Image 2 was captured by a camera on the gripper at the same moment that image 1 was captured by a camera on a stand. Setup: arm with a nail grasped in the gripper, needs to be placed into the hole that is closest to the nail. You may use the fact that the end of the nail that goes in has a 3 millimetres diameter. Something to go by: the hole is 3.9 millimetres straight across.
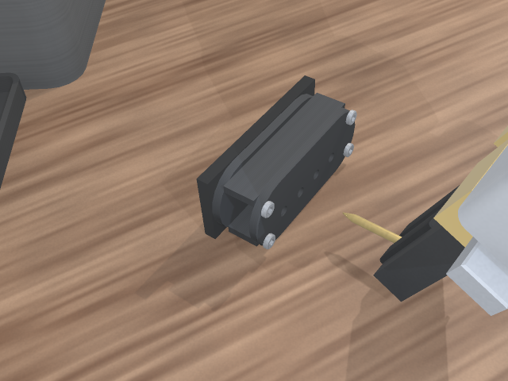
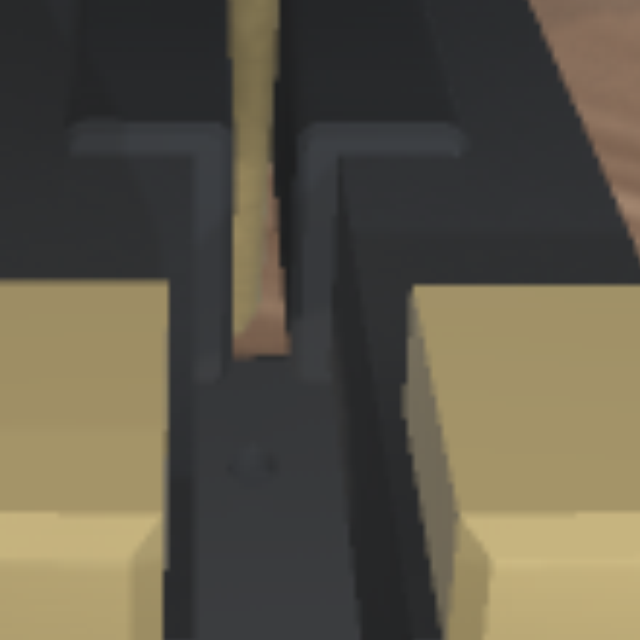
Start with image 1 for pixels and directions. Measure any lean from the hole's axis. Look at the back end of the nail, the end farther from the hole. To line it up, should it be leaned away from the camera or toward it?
Away
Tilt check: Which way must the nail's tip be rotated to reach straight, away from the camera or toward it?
The tip must be rotated 5° toward the camera.
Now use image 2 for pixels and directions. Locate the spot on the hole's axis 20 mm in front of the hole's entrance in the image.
[243, 319]
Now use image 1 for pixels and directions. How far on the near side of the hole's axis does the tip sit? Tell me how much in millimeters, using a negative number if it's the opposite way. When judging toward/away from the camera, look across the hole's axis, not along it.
-1
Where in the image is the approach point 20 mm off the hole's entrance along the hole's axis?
[350, 215]
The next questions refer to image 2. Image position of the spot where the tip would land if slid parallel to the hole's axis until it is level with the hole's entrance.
[245, 456]
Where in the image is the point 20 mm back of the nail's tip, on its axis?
[246, 167]
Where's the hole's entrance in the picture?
[252, 467]
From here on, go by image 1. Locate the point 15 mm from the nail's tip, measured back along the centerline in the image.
[381, 231]
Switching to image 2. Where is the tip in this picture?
[238, 333]
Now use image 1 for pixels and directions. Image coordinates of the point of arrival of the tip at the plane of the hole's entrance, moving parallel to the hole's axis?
[301, 193]
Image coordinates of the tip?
[342, 212]
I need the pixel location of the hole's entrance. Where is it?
[300, 192]
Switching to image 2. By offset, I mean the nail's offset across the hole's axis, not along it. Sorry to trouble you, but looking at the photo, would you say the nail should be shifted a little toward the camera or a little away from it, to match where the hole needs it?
toward
